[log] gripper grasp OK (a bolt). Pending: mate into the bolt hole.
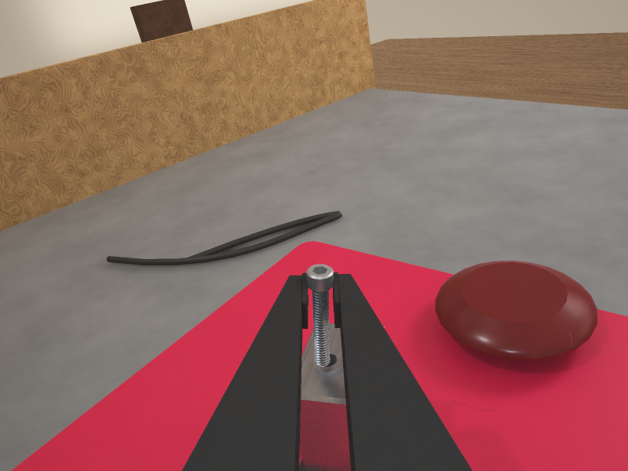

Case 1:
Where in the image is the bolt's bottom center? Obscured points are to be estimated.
(322, 361)
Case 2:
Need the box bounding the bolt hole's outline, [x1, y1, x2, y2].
[320, 353, 336, 366]
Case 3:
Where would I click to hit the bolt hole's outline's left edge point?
(320, 362)
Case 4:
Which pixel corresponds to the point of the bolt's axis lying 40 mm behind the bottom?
(320, 273)
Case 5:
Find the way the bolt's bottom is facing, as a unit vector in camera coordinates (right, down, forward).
[0.03, 0.88, 0.48]
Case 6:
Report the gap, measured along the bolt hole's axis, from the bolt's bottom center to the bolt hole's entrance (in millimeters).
3.2 mm
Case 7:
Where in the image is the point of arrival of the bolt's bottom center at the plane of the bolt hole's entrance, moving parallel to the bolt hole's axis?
(323, 367)
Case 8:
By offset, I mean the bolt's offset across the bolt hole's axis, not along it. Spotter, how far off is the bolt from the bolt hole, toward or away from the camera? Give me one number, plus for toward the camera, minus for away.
+3.3 mm
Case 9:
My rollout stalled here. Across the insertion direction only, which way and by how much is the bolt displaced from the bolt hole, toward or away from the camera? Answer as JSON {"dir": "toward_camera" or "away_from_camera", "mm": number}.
{"dir": "toward_camera", "mm": 3.3}
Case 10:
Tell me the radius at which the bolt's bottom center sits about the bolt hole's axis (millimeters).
4.1 mm
